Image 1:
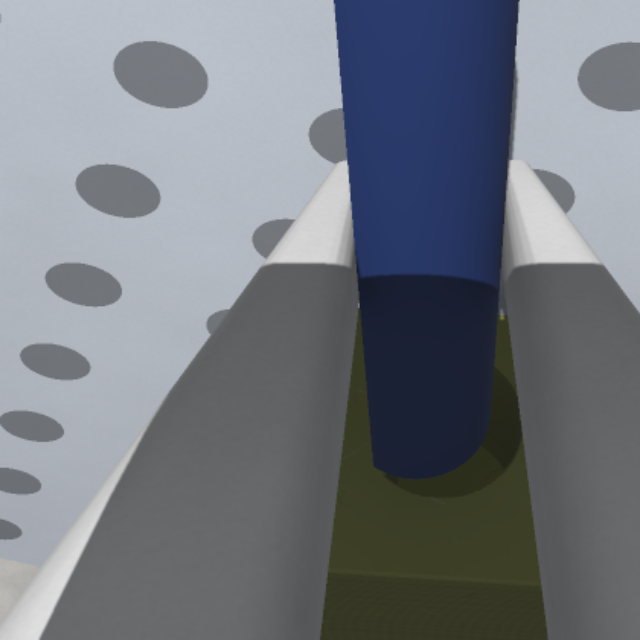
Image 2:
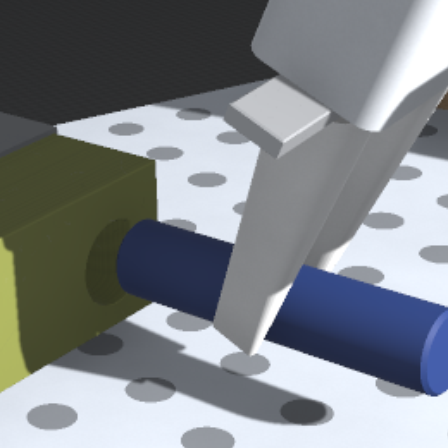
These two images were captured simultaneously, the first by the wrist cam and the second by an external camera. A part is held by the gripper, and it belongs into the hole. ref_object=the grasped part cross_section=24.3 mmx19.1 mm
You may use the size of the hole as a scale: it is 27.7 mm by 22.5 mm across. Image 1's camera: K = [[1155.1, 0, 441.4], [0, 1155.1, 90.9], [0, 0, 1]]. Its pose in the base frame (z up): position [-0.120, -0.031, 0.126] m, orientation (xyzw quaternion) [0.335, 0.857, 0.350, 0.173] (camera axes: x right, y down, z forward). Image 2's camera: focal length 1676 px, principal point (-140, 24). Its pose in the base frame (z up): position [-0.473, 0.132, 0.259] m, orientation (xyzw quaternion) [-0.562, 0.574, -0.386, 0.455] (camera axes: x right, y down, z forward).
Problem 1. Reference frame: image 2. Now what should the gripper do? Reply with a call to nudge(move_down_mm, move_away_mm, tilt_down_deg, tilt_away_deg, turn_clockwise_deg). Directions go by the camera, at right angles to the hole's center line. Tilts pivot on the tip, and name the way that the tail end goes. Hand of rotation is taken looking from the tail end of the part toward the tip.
nudge(4.3, -1.9, 0, 0, 4)
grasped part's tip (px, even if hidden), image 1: (417, 412)
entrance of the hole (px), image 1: (441, 418)
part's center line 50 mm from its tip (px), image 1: (413, 227)
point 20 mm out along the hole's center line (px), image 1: (442, 355)
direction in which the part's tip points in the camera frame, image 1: [0.00, 0.70, 0.72]
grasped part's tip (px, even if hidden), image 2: (138, 255)
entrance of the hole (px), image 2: (114, 262)
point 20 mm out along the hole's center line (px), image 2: (166, 279)
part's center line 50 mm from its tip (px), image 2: (276, 299)
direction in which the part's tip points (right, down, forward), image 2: [-0.68, -0.15, 0.72]
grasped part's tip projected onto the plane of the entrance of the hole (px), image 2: (122, 250)
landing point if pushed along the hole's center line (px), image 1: (417, 431)
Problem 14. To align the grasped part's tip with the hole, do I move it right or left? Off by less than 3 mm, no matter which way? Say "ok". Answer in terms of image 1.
right
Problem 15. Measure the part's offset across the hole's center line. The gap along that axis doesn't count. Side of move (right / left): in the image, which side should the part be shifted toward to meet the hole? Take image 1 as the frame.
Right
